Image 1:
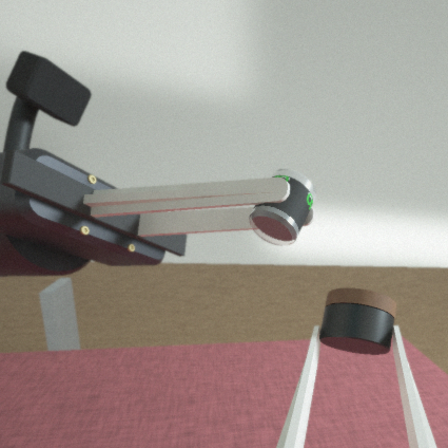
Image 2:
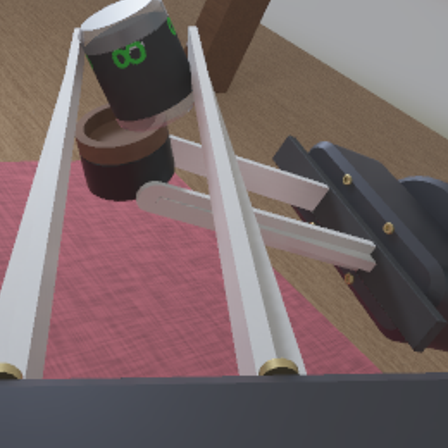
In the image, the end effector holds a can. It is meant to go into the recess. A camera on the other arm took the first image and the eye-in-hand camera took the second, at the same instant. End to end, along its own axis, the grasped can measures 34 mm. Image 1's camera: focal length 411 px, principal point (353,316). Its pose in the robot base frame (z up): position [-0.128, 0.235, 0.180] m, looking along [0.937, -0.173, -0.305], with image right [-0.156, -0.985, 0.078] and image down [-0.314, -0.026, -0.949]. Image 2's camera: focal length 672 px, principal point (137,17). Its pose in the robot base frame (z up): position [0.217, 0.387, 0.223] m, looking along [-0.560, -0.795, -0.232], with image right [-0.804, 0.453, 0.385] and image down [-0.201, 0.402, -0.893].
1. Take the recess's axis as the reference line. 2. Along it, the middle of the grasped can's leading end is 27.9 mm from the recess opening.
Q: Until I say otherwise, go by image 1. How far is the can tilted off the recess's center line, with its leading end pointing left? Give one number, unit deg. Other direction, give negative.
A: 10
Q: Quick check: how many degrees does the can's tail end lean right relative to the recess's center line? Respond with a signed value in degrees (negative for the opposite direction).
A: 10
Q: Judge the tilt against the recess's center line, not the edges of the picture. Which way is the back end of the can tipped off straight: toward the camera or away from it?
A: The back end is tipped away from the camera.
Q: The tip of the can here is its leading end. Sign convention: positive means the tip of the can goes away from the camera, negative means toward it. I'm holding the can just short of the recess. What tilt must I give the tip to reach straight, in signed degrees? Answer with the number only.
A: 10
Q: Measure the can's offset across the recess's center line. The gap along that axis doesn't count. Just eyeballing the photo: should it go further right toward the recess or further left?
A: It should go further right.
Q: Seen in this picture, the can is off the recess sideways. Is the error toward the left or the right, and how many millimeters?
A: Toward the left, 52.2 mm
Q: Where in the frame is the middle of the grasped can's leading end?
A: (271,231)
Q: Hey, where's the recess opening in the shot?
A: (361,300)
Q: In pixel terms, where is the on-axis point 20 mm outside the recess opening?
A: (367,264)
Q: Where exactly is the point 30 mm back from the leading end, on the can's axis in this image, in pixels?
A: (292,190)
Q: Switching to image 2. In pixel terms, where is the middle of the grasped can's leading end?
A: (161,110)
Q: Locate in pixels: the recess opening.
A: (119,121)
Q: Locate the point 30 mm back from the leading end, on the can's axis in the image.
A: (121,22)
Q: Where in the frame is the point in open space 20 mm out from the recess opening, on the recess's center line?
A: (109,75)
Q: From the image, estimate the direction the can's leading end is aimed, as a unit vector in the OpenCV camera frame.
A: [0.40, 0.88, 0.25]
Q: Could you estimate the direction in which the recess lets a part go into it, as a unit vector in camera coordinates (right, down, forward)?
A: [0.18, 0.92, 0.34]
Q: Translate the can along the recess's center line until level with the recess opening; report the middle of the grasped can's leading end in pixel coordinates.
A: (176,188)
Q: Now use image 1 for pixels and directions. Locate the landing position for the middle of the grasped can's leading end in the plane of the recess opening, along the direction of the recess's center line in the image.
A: (259,281)
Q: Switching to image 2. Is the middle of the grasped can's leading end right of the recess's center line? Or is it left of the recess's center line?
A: right
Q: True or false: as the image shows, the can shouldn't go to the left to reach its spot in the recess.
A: False
